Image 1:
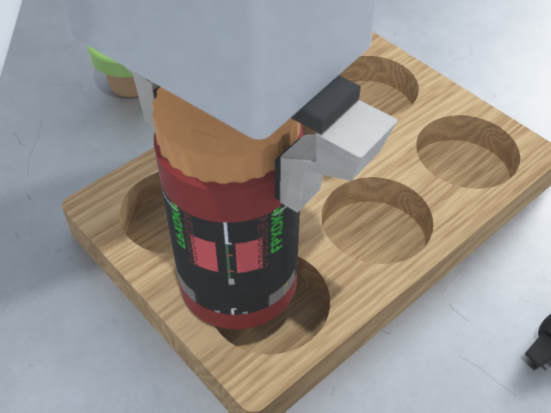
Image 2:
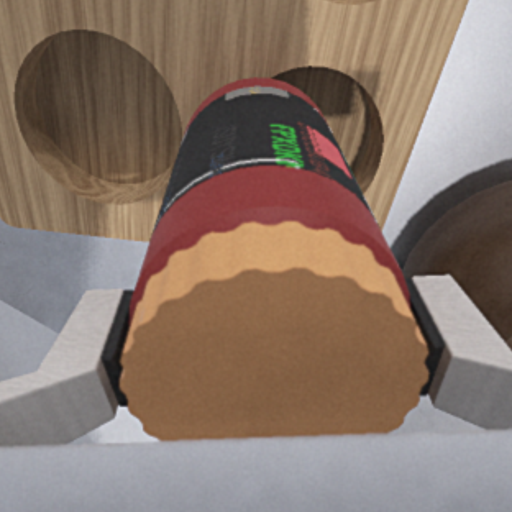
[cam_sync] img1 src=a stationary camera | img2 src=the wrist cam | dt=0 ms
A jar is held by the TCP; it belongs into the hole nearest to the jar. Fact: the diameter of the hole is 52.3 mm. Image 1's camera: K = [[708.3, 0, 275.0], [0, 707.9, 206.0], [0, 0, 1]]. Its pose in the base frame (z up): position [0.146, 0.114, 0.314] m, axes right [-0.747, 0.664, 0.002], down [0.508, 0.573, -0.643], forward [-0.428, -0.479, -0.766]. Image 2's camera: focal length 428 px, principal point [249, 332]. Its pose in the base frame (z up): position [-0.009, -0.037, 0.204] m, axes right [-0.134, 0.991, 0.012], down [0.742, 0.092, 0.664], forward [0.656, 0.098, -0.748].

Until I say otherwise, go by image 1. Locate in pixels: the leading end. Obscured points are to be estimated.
[238, 280]
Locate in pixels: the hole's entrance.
[269, 299]
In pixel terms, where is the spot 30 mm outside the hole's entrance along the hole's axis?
[268, 258]
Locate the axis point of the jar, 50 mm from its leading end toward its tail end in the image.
[233, 206]
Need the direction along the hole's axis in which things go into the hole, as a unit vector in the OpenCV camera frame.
[0.00, 0.64, 0.77]
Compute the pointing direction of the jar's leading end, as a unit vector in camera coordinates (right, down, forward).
[0.00, 0.64, 0.77]
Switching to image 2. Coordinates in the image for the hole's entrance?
[305, 155]
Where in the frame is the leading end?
[257, 161]
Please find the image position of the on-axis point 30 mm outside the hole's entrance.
[316, 193]
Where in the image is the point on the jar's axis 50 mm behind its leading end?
[262, 234]
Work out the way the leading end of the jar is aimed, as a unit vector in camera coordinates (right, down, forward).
[-0.01, -0.66, 0.75]
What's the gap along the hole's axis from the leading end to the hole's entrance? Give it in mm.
1 mm
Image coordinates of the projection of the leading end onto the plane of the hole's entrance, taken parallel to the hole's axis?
[256, 161]
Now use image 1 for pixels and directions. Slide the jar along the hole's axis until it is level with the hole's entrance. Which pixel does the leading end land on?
[238, 281]
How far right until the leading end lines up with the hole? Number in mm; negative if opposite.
+13
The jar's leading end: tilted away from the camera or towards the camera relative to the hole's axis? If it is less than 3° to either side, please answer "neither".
neither
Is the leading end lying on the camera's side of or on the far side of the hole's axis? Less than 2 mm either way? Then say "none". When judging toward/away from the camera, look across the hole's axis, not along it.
Far side
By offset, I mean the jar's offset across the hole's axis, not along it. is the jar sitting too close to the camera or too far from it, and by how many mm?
too far from the camera, 10 mm
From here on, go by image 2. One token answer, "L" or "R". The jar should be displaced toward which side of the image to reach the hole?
R
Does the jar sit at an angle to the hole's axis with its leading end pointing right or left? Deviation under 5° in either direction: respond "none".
none
